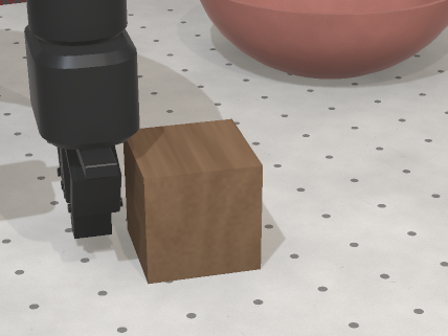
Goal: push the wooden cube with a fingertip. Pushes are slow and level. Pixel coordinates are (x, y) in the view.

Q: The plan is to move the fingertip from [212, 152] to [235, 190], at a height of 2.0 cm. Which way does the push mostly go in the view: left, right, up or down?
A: down

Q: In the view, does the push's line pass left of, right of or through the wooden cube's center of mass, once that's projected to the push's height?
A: Right of it

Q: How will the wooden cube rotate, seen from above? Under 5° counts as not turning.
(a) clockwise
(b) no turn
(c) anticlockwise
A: a
